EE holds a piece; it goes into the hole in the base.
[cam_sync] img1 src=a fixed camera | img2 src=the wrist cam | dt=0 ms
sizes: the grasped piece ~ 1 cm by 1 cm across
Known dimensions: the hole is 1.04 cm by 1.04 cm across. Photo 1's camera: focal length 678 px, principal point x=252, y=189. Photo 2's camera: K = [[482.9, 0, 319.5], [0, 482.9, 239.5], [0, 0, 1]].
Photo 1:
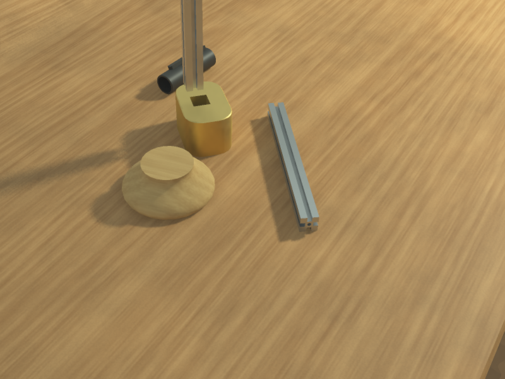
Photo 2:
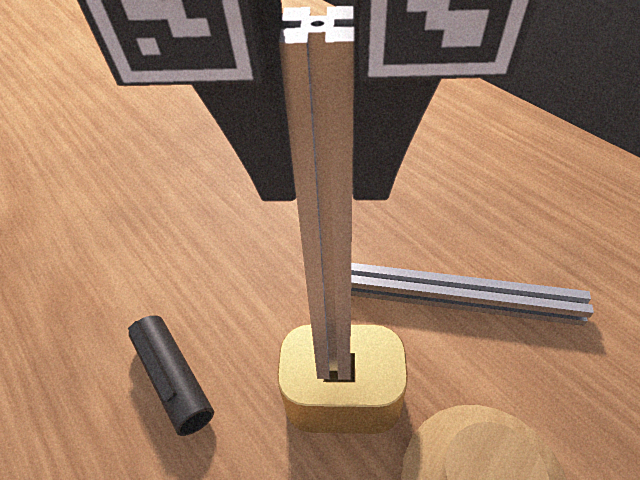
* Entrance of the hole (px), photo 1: x=200, y=100
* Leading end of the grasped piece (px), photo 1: x=193, y=86
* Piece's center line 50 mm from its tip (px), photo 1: x=191, y=8
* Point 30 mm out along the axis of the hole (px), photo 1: x=199, y=56
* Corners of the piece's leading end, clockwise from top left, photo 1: x=183, y=82, x=199, y=80, x=203, y=89, x=186, y=91
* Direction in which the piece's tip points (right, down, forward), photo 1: [-0.04, 0.74, 0.67]
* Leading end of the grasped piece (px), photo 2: x=333, y=363
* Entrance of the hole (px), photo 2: x=339, y=367
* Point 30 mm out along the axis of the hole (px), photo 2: x=337, y=320
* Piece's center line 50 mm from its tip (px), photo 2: x=329, y=266
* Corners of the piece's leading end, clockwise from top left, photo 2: x=318, y=348, x=350, y=349, x=350, y=379, x=317, y=379
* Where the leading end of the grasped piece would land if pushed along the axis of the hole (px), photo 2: x=334, y=377
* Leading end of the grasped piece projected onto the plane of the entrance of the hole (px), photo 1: x=193, y=99
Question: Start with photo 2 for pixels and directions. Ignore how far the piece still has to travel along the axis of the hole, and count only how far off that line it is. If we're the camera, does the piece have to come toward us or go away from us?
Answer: away from us
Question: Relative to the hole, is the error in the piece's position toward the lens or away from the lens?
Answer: Toward the lens
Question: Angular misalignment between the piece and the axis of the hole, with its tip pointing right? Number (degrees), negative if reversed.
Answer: 0
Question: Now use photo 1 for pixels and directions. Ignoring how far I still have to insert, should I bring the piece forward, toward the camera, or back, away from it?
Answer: I should bring it forward.
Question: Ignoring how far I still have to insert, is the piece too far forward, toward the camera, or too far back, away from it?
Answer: It's too far back.
